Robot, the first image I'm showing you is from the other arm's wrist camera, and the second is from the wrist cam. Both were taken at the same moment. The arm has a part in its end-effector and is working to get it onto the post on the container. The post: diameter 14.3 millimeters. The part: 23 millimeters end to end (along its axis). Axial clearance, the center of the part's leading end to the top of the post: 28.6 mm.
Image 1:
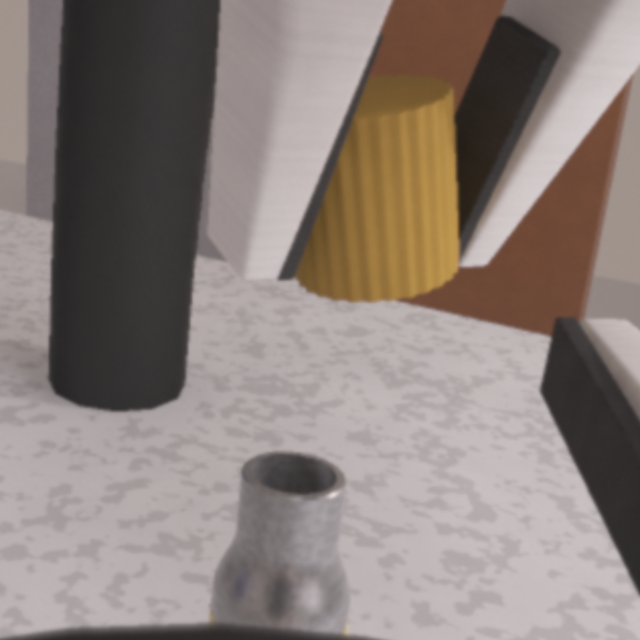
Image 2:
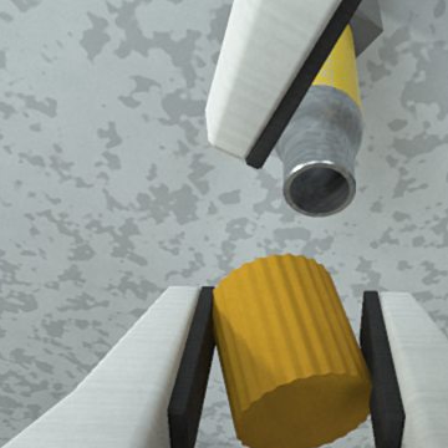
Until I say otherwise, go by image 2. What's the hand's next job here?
Tilt the part's tail end 14.5 degrees left, pivoting on its leading end. Move the part 8.7 mm right and 1.4 mm to the far side. Then push it straight on.
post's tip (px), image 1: (293, 473)
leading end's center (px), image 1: (375, 268)
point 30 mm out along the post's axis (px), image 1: (317, 259)
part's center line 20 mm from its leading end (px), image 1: (364, 116)
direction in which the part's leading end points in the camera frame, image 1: [0.14, 0.89, 0.43]
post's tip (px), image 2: (319, 191)
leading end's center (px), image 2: (271, 299)
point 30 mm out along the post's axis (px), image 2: (324, 311)
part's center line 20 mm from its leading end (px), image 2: (303, 401)
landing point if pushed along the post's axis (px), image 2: (274, 186)
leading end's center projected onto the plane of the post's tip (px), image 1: (350, 466)
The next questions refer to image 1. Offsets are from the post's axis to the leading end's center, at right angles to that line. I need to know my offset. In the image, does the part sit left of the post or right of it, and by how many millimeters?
Right of it, 7.5 mm
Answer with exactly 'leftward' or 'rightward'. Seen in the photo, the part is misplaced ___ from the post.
rightward
